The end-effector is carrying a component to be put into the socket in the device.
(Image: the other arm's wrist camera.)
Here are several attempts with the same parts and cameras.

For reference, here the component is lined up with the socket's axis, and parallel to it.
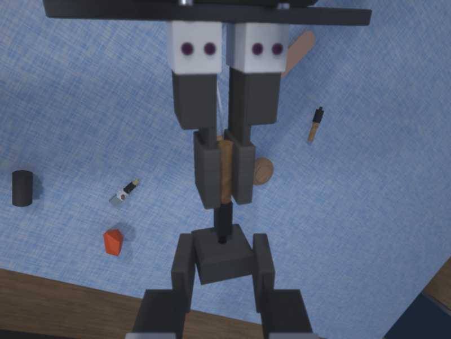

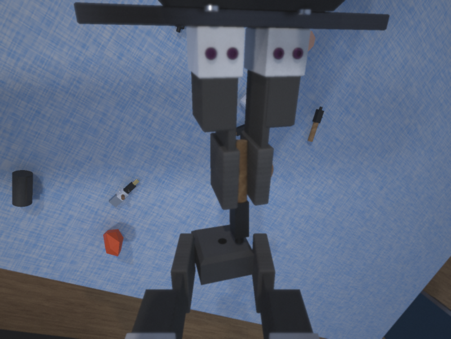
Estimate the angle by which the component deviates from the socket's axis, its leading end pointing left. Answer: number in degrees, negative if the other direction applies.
-2.5
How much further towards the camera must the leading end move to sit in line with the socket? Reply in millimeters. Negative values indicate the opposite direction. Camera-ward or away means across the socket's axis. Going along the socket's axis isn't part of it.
-2.5
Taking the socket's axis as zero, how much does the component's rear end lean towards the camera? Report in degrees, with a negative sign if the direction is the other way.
-10.5
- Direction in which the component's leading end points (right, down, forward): [0.02, 0.96, 0.28]

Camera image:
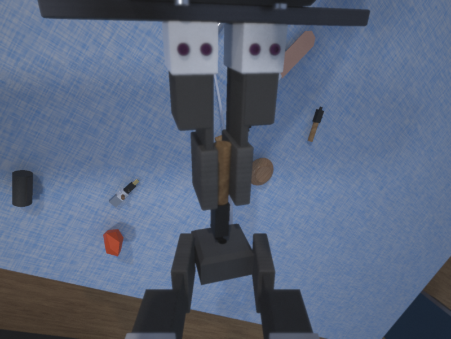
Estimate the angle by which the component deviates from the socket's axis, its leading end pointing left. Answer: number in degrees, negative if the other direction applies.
1.1
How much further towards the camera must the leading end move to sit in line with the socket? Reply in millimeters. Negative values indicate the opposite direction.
-0.6
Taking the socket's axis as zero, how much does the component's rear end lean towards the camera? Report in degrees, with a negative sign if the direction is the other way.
0.3
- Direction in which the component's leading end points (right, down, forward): [-0.04, 0.89, 0.46]

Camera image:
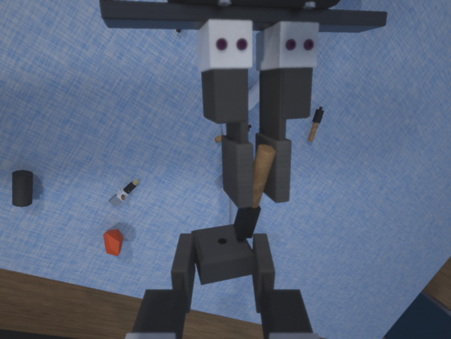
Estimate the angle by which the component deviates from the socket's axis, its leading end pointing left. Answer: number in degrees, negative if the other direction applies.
10.2
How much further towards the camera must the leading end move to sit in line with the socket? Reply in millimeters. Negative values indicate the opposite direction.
-0.8
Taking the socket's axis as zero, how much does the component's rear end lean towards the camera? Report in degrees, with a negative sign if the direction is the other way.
2.2
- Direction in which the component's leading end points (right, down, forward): [-0.19, 0.85, 0.48]
